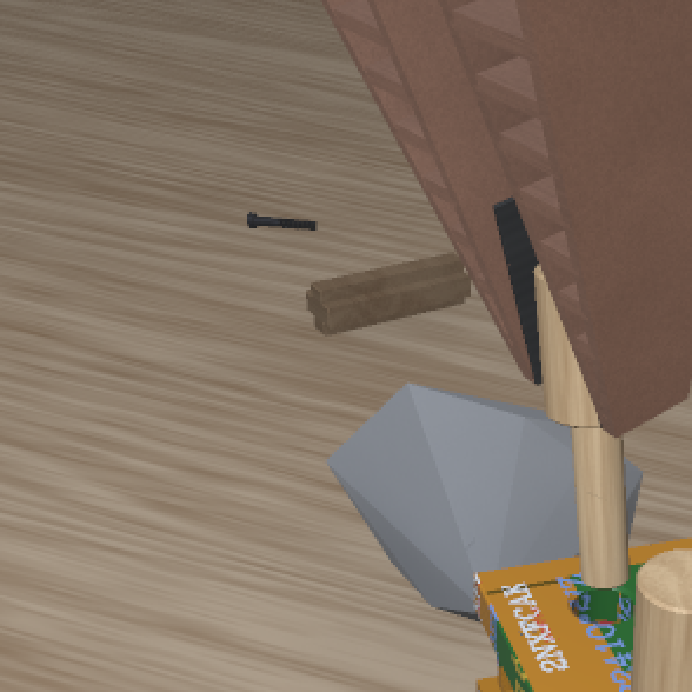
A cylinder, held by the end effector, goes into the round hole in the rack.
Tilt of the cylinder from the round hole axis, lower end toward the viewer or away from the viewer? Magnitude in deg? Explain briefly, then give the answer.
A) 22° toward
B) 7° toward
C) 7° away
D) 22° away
If it were straight, the cylinder would be seen about 55° from end-on
It's seen about 62° from end-on
Its top leans 62 - 55 = 7° away from the viewer, so its lower end points toward the viewer
Answer: B

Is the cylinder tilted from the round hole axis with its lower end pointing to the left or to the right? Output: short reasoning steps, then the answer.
Lower end at [605, 579]
20 mm back along its center line: [599, 473]
If it were straight, that would be at [609, 479]
The difference has a component of 10.5 px to the left
At about 6.09 px/mm, that's 10.5 / 6.09 = 1.7 mm
Its top leans asin(1.7 / 20) = 5° that way, so its lower end points to the right
Answer: Right

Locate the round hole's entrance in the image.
[603, 603]

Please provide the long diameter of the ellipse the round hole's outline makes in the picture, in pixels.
63

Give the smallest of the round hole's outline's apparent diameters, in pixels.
37

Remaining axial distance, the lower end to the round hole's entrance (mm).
5.4 mm

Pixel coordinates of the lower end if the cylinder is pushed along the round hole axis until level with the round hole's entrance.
[604, 604]

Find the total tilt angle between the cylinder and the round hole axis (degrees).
8
